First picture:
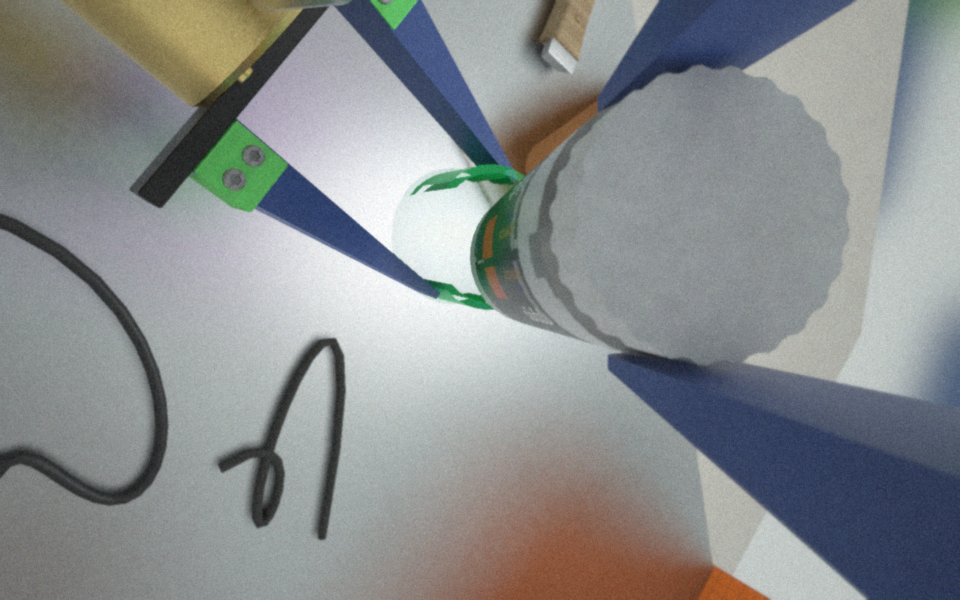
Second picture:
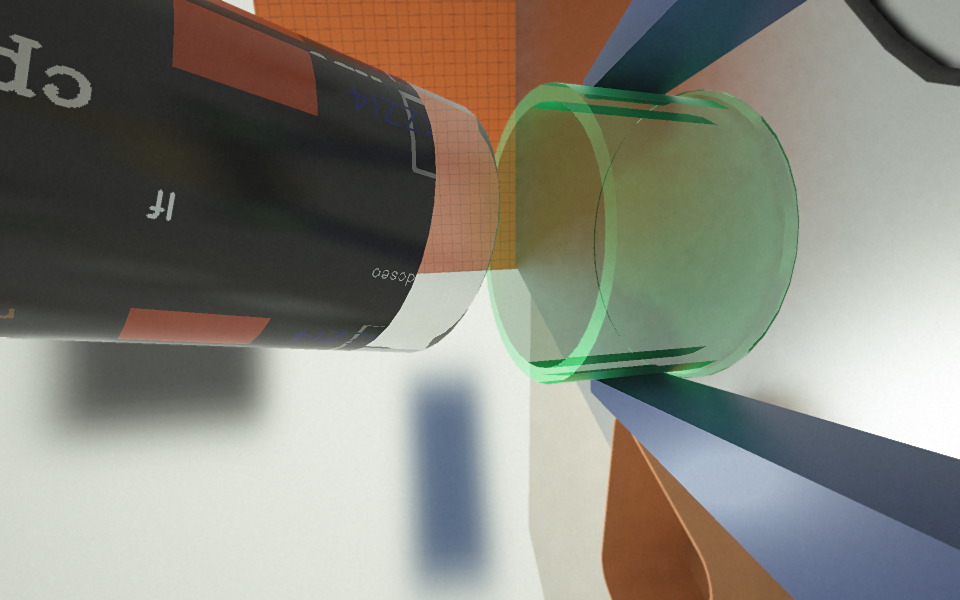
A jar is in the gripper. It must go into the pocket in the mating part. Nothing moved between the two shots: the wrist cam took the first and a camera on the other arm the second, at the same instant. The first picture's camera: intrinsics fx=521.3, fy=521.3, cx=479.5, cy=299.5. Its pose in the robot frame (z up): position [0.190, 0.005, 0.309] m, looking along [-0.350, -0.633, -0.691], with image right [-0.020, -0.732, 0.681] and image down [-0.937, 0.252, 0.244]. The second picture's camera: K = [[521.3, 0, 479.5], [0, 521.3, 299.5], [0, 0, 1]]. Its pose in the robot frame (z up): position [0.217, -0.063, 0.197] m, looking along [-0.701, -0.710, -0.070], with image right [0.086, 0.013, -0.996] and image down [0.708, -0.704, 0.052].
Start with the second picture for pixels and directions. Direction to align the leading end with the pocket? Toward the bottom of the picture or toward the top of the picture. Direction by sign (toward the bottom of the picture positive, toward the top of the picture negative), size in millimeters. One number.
1.4

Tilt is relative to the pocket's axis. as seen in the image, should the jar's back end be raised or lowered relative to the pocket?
it should be lowered.

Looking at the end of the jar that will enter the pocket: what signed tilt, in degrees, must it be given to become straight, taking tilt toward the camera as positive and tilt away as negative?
21°

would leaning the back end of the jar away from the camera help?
yes

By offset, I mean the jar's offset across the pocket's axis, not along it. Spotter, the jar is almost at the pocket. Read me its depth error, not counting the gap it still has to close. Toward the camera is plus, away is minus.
-7.0 mm

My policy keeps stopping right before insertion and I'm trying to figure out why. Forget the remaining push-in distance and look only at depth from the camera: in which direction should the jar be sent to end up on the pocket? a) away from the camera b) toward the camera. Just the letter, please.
b
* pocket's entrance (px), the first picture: [494, 238]
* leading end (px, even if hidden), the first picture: [534, 257]
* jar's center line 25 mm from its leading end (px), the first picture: [557, 252]
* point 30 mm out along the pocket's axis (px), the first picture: [547, 240]
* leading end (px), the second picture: [423, 229]
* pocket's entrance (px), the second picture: [533, 238]
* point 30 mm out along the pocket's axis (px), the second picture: [359, 238]
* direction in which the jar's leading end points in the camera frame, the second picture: [0.75, 0.10, 0.65]
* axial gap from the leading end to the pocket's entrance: 18.2 mm
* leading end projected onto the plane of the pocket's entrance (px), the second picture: [517, 230]
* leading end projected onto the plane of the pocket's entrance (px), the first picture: [504, 255]

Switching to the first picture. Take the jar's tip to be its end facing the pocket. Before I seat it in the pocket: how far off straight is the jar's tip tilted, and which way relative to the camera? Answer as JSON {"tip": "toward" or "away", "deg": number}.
{"tip": "away", "deg": 22}

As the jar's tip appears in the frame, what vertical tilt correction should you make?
Tip tilted up

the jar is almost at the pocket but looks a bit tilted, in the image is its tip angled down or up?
its tip is angled down.
